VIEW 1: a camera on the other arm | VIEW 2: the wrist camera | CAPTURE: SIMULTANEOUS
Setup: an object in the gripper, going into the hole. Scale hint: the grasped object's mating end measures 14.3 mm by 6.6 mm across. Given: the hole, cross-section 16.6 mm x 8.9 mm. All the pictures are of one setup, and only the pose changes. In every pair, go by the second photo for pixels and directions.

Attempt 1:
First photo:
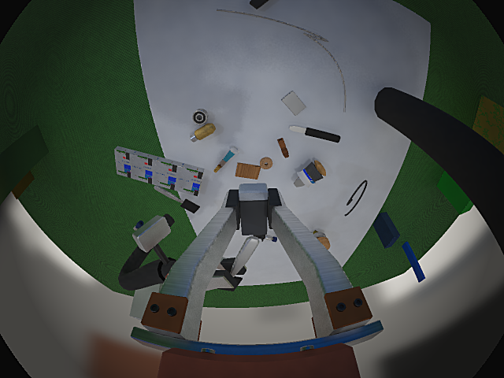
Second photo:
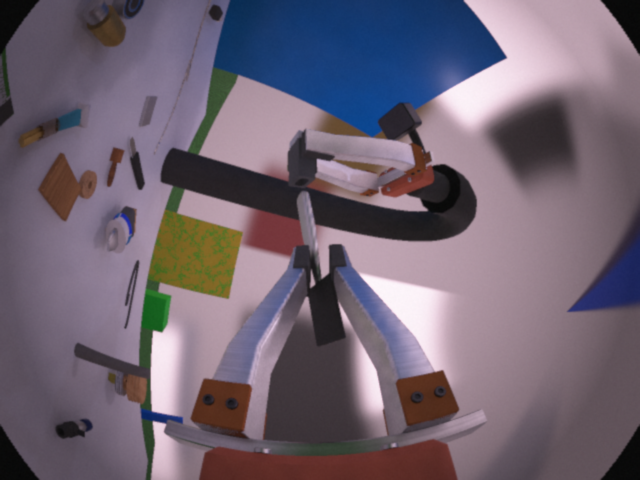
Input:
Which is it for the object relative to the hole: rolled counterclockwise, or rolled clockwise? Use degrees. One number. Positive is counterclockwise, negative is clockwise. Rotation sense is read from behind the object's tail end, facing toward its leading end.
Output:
-4
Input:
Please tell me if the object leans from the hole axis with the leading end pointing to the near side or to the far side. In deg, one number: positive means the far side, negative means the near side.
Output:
22
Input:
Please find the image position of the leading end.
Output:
x=302, y=194

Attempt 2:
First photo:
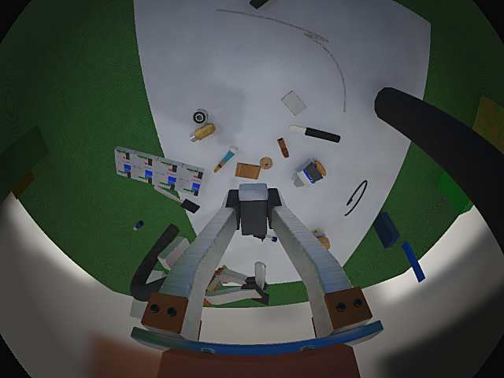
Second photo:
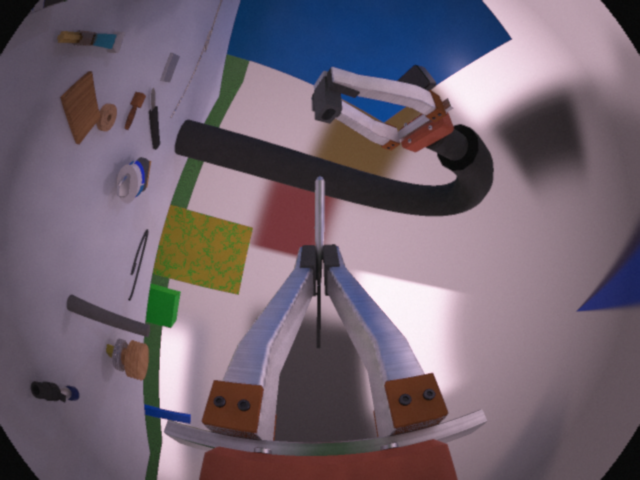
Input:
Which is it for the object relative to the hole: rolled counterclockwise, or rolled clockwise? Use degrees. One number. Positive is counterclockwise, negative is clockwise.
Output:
25
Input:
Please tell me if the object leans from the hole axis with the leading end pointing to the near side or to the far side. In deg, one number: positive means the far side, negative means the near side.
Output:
1
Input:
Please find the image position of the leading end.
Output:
x=320, y=179

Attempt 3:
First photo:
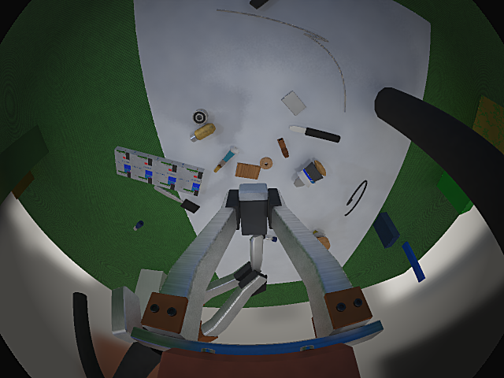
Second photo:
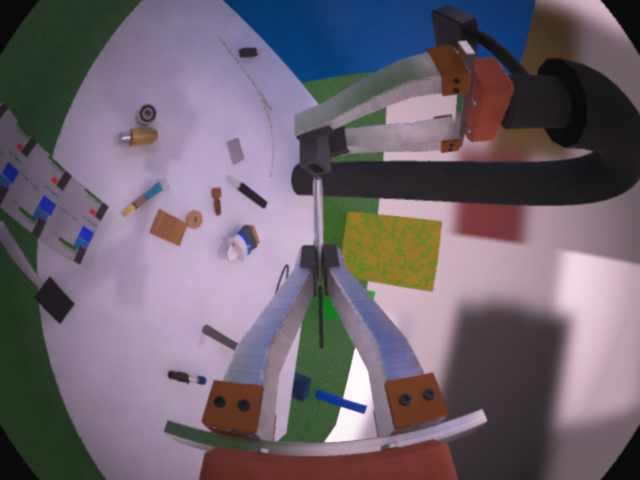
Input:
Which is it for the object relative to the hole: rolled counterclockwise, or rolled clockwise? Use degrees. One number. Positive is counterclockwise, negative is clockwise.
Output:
-25
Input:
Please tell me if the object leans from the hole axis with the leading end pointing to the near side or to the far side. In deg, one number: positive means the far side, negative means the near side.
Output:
1
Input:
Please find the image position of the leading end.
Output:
x=317, y=178

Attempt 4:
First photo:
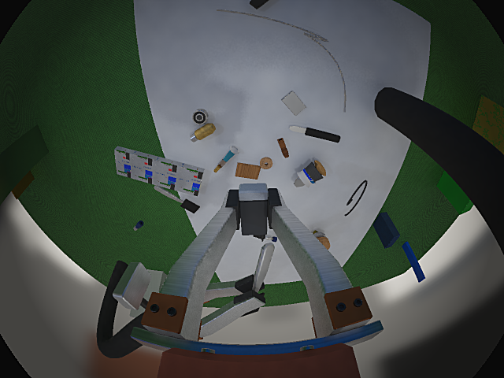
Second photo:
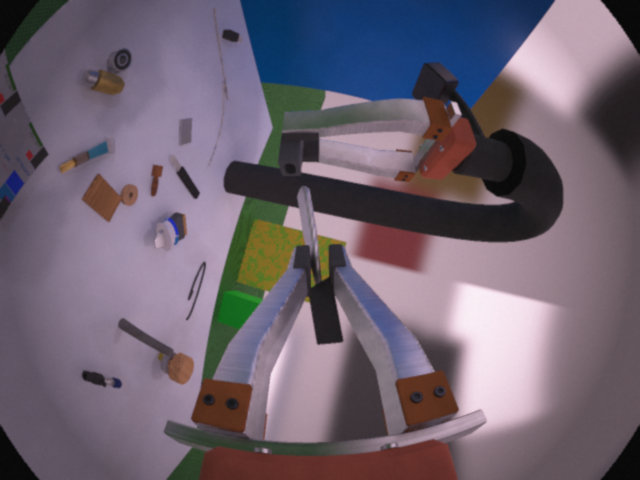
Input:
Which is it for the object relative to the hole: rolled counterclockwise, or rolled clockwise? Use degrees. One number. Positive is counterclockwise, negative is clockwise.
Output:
-28
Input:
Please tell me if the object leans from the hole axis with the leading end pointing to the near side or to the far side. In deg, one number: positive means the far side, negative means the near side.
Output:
14
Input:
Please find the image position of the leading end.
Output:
x=302, y=189
